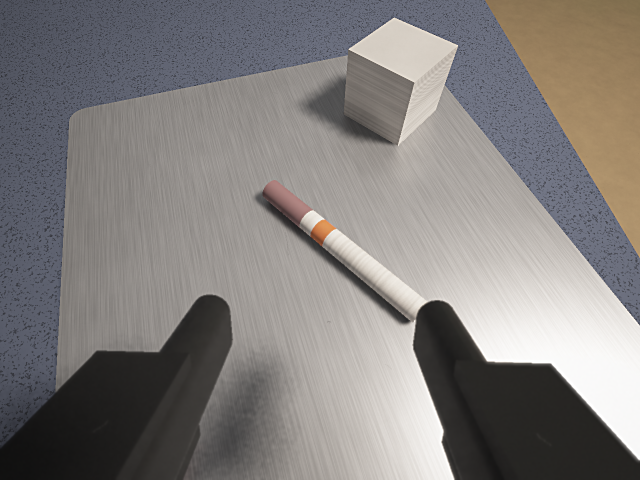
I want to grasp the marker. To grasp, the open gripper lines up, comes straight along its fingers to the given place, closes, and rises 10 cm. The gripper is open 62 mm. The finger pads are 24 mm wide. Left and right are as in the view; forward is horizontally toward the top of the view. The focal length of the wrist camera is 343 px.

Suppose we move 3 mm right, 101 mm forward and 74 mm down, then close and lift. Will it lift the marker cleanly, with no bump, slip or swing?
No
